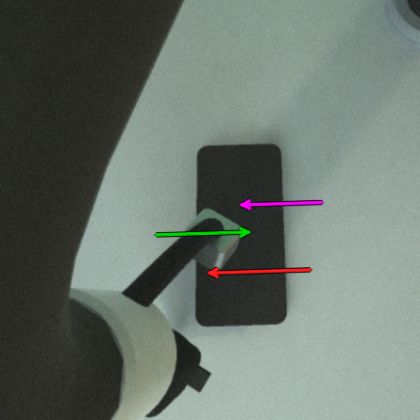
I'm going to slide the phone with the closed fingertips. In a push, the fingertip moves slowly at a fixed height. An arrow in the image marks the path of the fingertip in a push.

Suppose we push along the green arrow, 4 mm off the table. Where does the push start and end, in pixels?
From (156, 234) to (248, 232)

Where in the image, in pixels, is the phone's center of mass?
(240, 231)

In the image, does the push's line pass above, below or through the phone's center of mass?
Through it

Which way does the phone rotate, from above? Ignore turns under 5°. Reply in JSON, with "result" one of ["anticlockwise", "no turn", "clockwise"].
{"result": "no turn"}
